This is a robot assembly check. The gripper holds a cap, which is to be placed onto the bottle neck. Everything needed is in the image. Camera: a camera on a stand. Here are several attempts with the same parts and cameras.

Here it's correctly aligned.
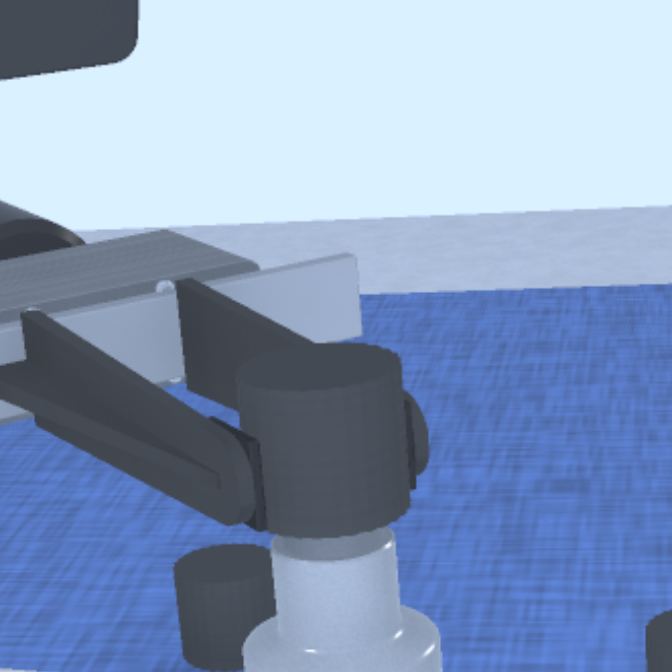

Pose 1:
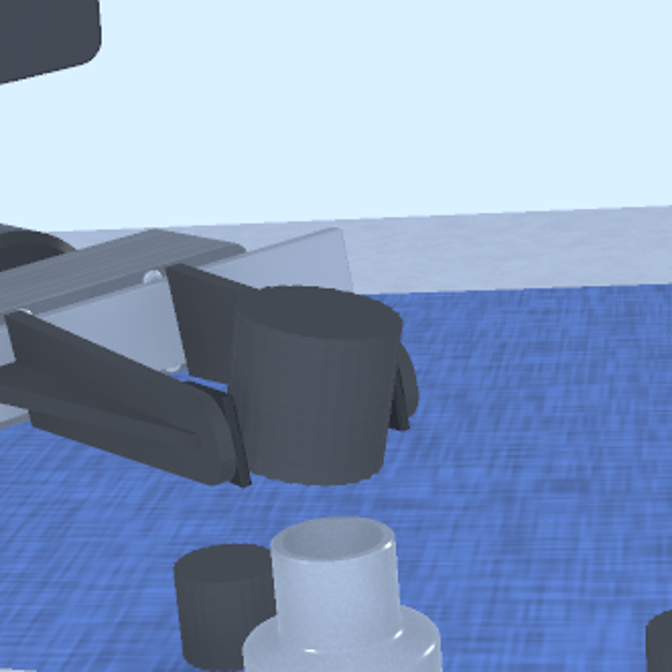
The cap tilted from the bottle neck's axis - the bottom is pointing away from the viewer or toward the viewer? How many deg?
Away, 4 degrees
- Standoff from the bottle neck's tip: 16.7 mm

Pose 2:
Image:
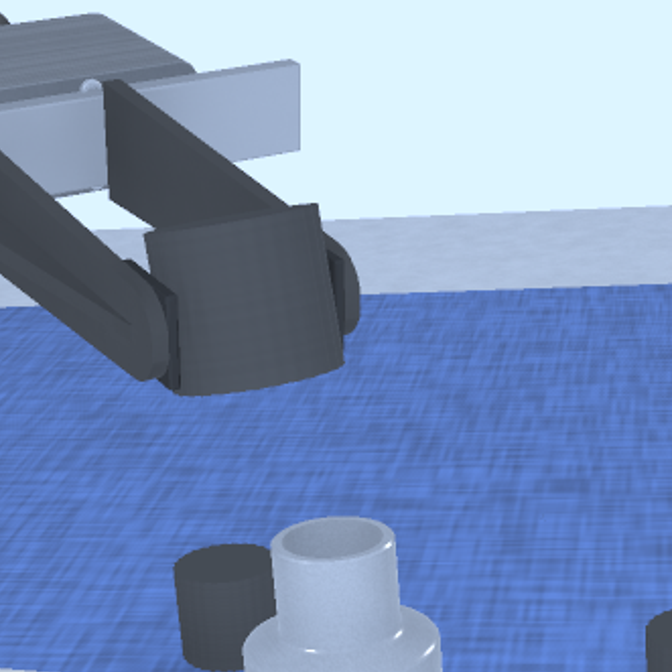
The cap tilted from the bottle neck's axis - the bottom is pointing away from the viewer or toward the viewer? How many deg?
Toward, 9 degrees
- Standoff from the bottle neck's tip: 38.3 mm

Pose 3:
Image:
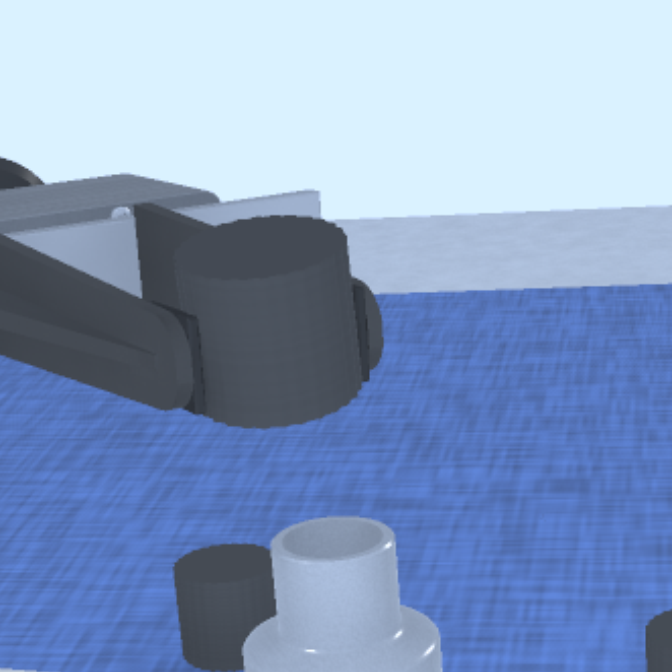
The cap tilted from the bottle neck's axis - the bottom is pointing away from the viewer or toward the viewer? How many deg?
Away, 8 degrees
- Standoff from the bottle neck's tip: 31.9 mm

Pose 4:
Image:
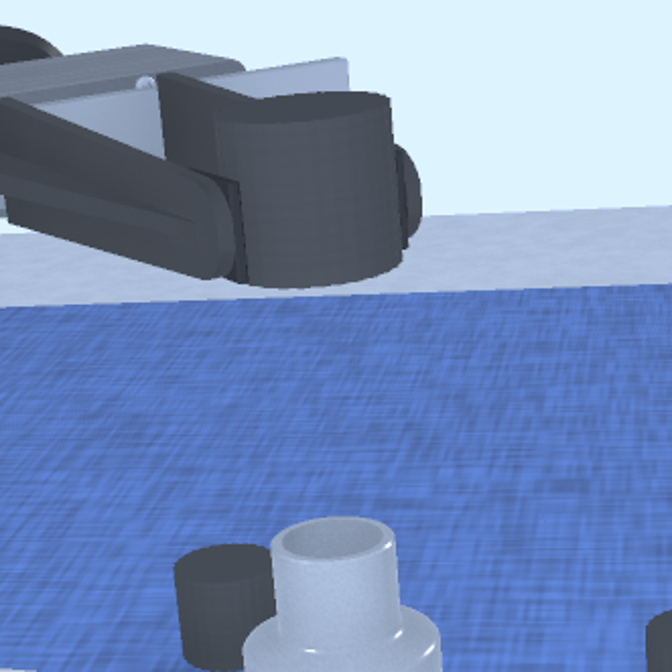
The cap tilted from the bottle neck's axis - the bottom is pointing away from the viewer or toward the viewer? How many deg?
0 degrees
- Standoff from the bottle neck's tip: 55.4 mm

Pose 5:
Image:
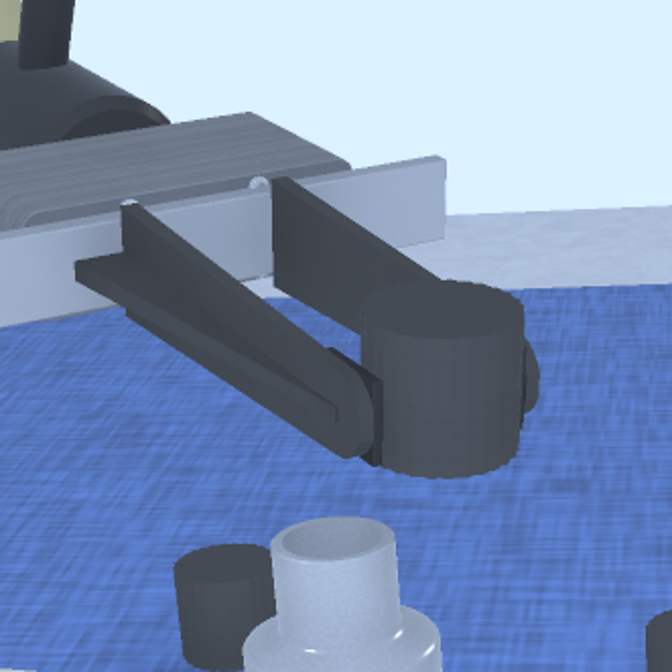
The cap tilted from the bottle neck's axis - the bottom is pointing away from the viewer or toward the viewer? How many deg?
Away, 7 degrees
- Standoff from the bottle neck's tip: 13.0 mm

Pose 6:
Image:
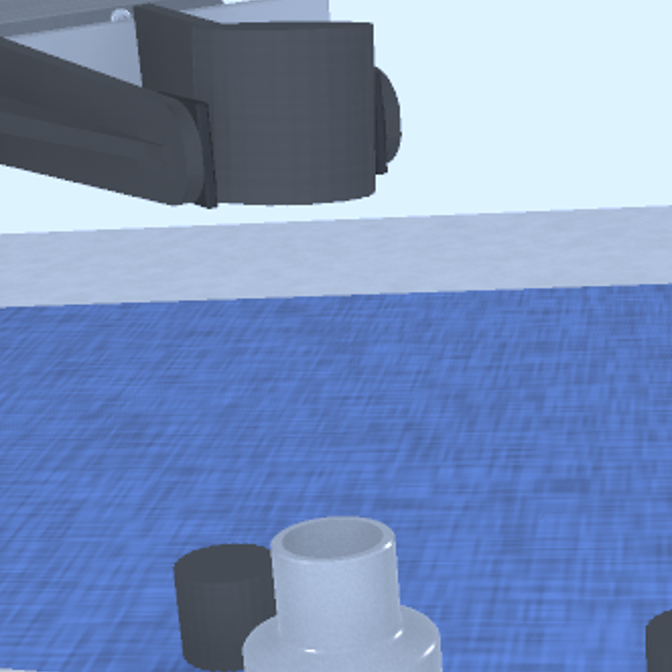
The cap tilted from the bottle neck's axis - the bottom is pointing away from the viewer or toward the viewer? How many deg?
Toward, 4 degrees
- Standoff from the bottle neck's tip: 70.0 mm
